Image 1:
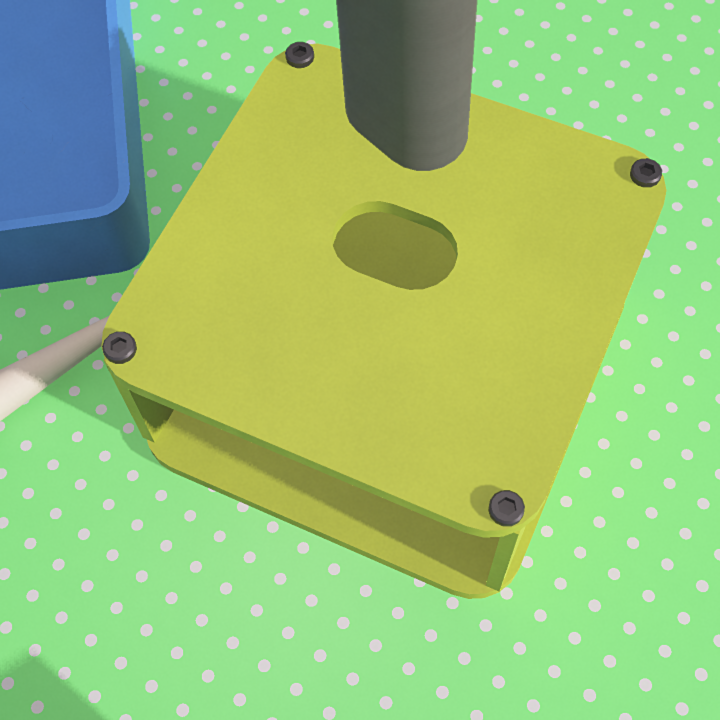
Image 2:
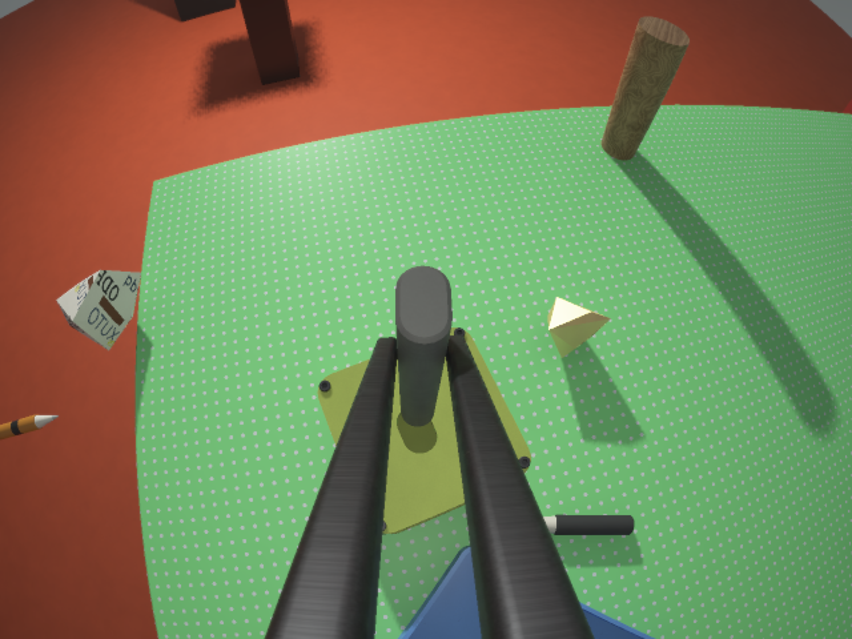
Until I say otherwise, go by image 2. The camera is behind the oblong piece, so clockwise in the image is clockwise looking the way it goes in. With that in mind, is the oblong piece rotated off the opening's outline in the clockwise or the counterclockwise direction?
It's rotated off in the clockwise direction.
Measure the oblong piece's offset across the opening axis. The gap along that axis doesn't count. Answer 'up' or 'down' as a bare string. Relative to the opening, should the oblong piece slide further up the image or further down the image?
down
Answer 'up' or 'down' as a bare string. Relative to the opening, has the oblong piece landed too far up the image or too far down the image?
up
